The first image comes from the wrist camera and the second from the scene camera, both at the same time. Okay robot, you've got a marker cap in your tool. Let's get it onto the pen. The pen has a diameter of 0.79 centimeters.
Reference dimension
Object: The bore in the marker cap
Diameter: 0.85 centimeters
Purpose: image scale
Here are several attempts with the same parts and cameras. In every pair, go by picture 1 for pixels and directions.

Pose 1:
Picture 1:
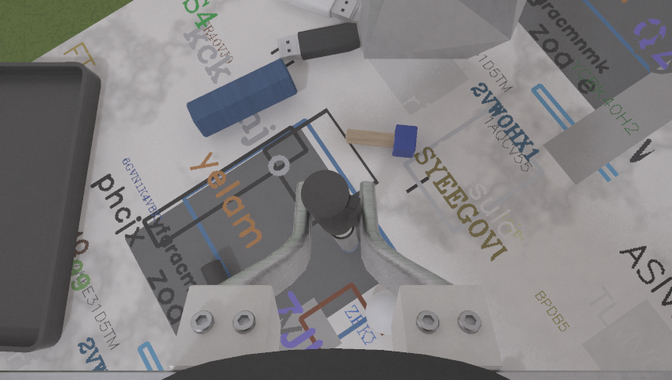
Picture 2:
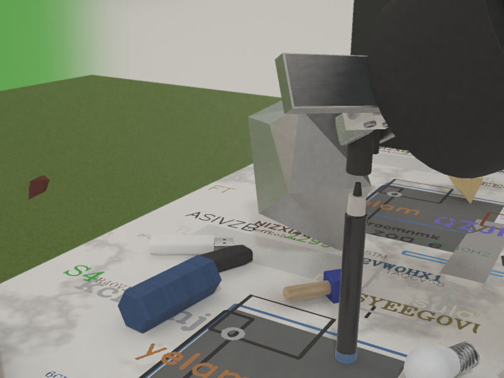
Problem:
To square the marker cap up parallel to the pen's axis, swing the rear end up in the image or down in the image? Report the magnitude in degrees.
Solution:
0°
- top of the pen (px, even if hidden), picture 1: (338, 220)
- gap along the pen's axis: 5 mm

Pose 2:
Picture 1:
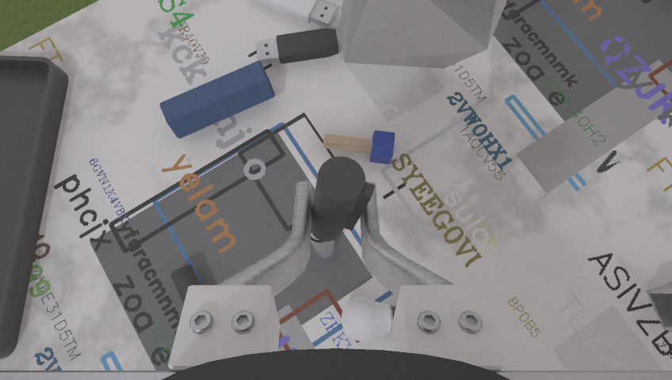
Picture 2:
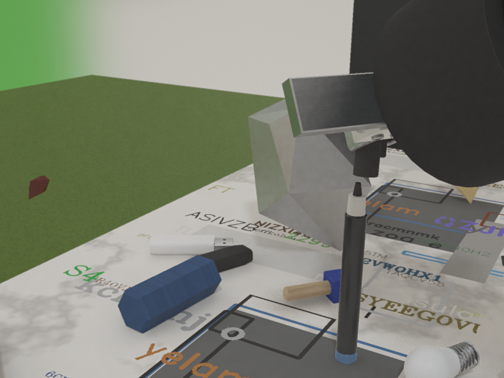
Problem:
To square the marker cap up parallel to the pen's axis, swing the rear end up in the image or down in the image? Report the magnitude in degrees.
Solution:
down, 6°
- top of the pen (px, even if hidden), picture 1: (318, 222)
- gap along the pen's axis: 3 mm
